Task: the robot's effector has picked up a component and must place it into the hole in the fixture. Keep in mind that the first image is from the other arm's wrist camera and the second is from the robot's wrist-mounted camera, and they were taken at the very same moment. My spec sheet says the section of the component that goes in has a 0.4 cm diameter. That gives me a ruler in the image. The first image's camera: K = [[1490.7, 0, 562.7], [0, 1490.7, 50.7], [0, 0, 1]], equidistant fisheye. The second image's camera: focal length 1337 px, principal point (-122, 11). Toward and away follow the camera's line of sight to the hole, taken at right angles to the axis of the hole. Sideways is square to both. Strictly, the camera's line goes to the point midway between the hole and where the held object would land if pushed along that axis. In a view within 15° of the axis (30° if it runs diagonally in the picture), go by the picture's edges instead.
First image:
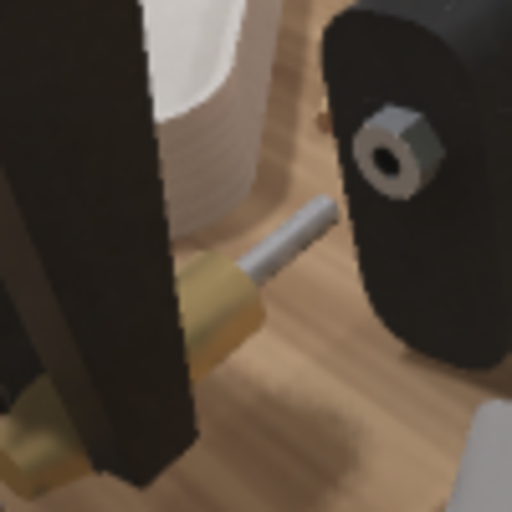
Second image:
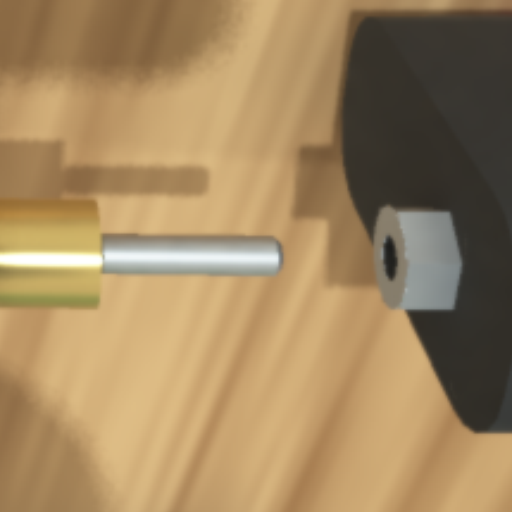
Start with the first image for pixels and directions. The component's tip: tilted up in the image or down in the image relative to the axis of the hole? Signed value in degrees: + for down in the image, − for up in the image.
0
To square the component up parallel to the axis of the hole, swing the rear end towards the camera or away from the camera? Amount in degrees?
0 degrees
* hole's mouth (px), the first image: (386, 161)
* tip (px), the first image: (330, 207)
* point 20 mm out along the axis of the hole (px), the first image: (279, 249)
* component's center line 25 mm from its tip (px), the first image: (184, 327)
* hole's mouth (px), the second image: (390, 257)
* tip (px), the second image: (279, 256)
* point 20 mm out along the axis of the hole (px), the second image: (184, 256)
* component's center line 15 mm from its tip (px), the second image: (126, 254)
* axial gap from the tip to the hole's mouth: 10.7 mm
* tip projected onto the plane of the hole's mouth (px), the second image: (390, 256)
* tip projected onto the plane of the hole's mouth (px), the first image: (385, 161)
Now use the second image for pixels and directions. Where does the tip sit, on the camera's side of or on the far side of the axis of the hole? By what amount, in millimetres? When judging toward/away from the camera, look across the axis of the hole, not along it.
0.0 mm
